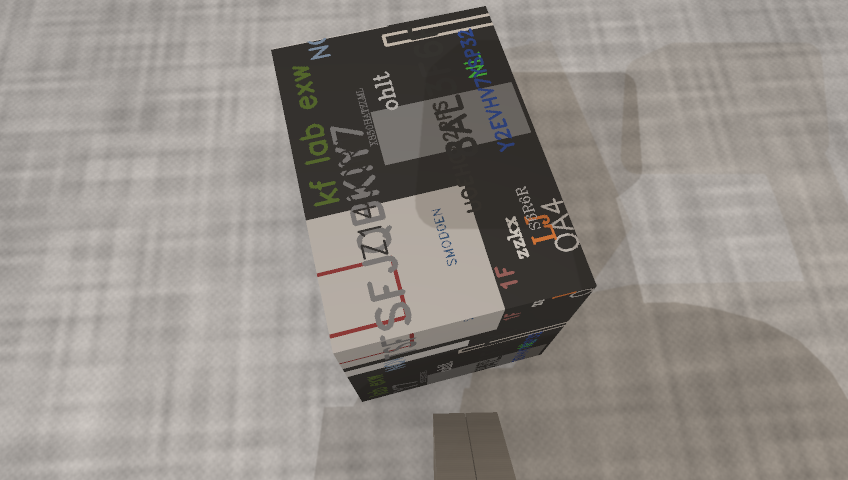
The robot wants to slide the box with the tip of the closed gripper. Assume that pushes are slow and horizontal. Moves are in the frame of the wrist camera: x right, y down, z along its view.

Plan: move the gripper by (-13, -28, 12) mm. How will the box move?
It slides, and turns clockwise by about 15° (seen from above).
